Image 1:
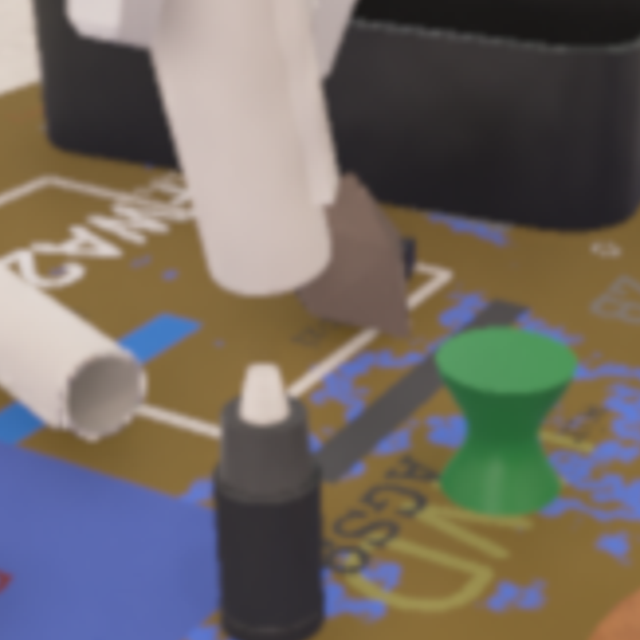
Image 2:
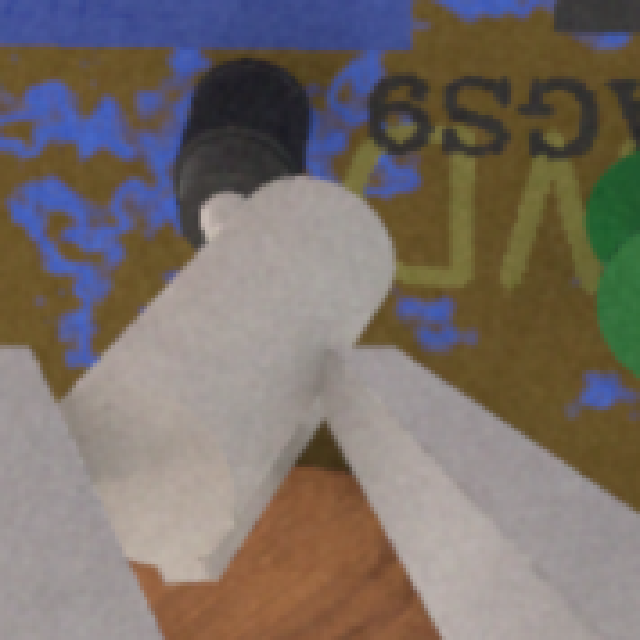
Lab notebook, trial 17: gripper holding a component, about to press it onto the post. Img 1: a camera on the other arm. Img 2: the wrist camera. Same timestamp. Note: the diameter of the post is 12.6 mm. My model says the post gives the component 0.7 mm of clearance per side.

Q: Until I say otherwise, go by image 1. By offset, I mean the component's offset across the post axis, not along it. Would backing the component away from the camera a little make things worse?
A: Yes
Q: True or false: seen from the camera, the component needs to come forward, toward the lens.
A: True
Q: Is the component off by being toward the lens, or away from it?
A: Away from the lens, 10.4 mm.
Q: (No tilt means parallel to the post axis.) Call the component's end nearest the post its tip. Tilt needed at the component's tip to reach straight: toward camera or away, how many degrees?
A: Toward, 11°
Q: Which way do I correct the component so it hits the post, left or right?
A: left
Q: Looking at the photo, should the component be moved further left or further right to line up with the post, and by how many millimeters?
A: Further left, 1.7 mm
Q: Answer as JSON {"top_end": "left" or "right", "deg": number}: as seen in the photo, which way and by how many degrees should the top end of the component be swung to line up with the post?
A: {"top_end": "right", "deg": 9}
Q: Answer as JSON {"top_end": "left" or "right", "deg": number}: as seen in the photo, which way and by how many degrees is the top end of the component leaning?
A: {"top_end": "left", "deg": 9}
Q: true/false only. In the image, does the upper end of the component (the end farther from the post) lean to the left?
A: true
